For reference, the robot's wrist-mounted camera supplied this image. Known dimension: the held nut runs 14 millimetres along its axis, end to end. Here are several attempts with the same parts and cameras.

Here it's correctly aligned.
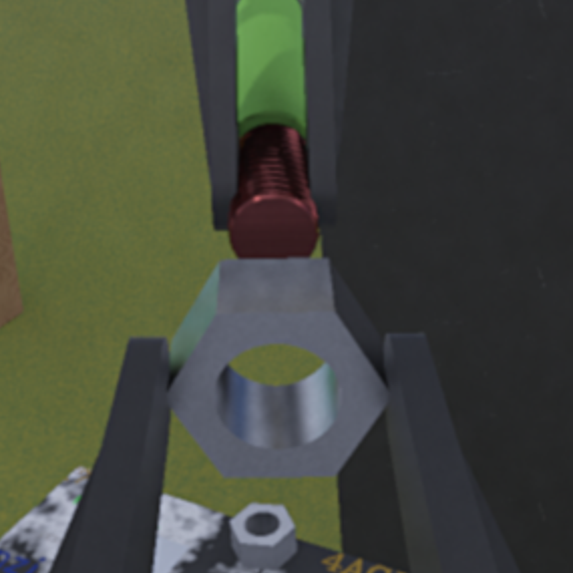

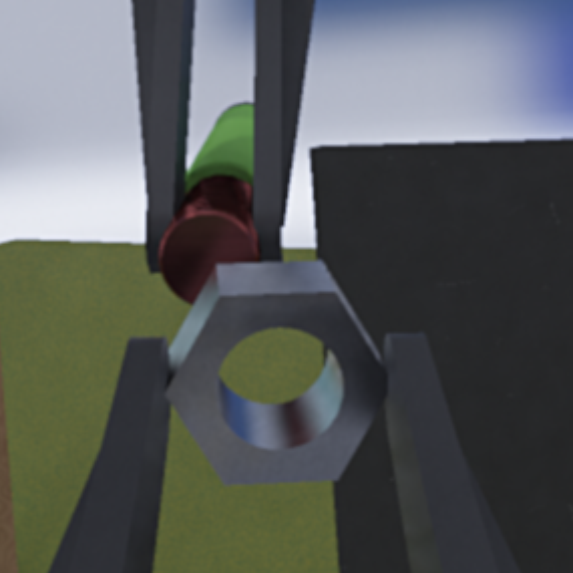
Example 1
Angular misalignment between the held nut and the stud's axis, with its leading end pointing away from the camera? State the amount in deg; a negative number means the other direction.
-0.9

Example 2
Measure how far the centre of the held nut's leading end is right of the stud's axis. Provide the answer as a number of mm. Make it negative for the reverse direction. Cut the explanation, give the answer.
11

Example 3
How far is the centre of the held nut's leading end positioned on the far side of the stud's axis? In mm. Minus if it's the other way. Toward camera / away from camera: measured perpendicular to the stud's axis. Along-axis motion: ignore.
8

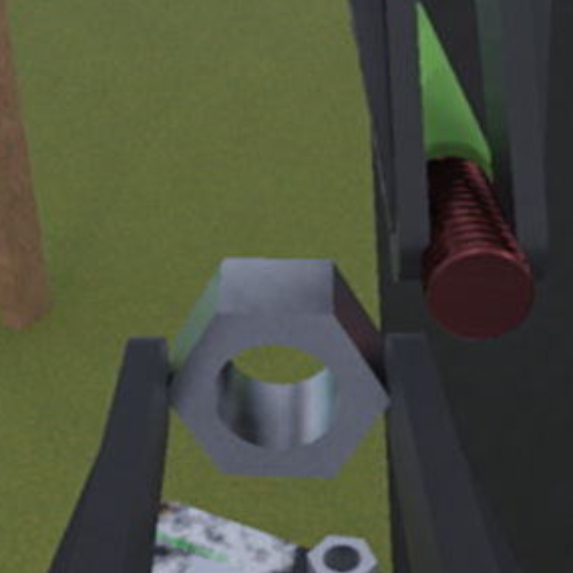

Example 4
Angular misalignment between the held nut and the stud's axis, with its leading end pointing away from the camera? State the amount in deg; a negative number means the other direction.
-0.1

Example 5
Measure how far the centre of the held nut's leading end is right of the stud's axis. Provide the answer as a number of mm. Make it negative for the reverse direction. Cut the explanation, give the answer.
-29

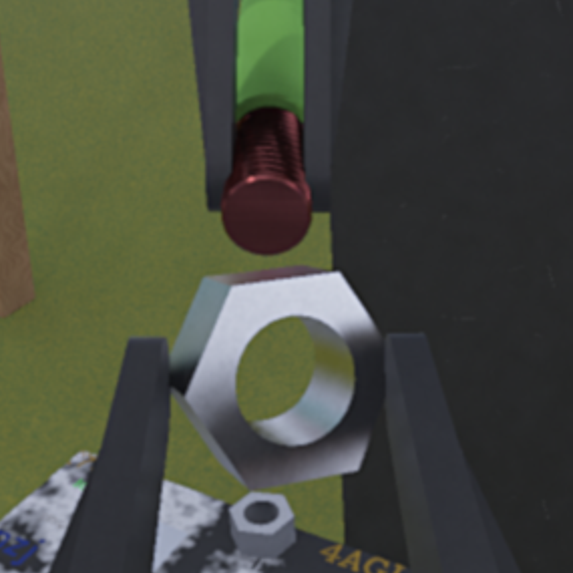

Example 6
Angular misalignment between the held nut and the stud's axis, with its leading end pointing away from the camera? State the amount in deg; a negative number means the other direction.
26.8

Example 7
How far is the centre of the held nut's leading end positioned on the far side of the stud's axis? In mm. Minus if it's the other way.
6

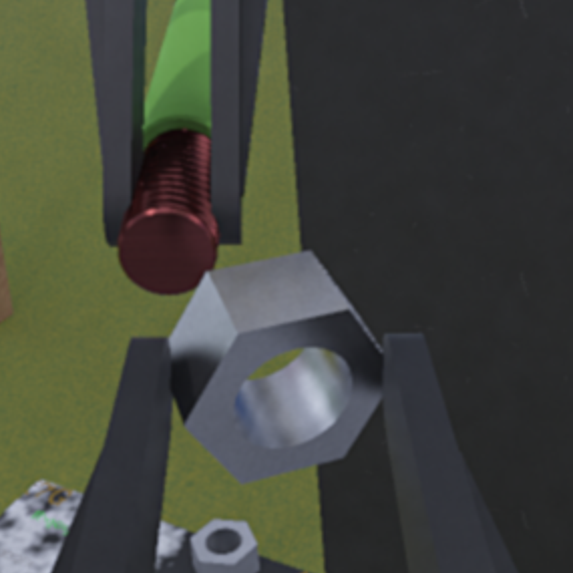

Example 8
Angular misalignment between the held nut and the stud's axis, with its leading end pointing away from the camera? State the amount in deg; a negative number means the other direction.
-4.0

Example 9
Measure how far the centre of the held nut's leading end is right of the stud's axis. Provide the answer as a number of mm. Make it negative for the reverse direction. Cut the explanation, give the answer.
15

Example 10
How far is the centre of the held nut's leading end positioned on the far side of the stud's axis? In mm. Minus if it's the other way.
3

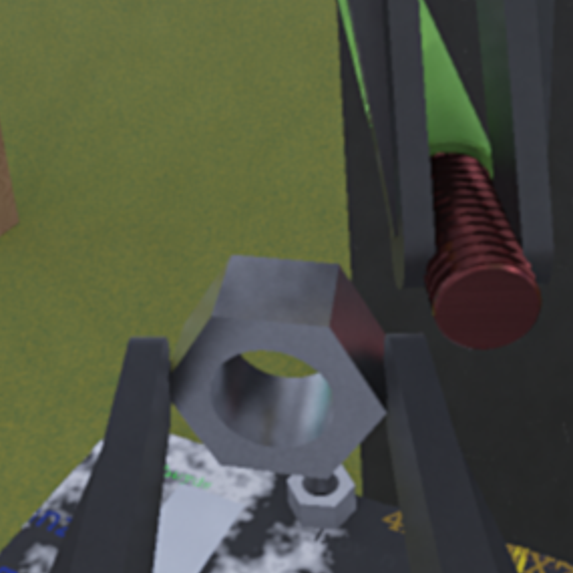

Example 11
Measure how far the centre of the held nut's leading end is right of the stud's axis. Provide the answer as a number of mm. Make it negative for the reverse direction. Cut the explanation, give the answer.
-29
